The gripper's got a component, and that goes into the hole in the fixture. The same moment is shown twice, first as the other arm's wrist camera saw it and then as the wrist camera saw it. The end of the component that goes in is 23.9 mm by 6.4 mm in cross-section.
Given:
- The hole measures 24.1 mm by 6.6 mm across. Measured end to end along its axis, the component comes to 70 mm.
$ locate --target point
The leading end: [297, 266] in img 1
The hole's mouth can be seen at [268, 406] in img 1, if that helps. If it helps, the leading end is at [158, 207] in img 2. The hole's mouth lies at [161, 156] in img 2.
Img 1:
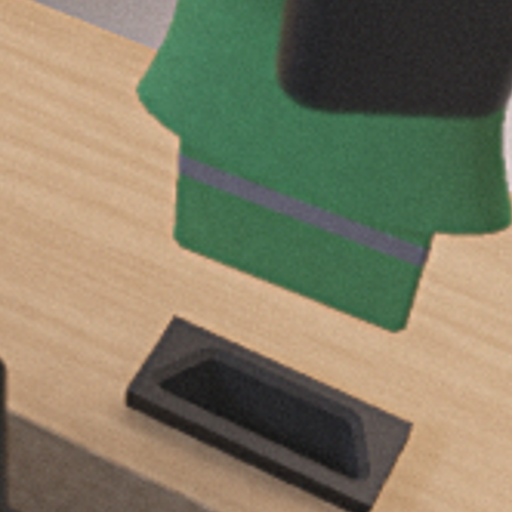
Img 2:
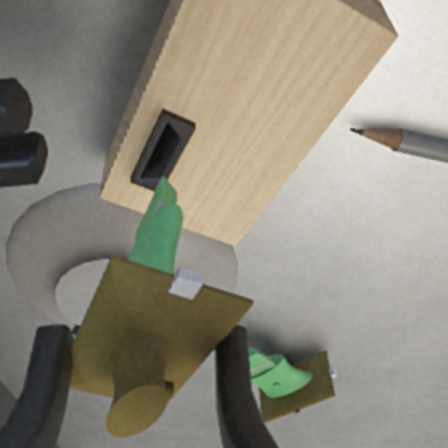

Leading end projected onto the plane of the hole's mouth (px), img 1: [268, 406]
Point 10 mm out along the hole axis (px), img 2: [160, 175]

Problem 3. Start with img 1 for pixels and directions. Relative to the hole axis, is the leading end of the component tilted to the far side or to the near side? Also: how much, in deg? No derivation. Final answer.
2 deg to the far side

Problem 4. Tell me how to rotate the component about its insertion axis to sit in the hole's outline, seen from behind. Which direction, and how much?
Clockwise, 2 degrees

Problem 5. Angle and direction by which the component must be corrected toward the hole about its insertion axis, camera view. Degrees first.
2° clockwise
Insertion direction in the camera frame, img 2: [0.00, -0.81, 0.59]

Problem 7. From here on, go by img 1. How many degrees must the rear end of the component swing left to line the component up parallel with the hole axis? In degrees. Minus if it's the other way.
-1
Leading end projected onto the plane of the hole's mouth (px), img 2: [161, 157]
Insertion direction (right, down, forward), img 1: [0.02, 0.57, 0.82]
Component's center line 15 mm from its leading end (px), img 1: [315, 167]
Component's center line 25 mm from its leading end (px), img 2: [151, 267]

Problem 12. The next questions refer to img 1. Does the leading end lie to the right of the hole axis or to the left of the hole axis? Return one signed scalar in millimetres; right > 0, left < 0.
0.0
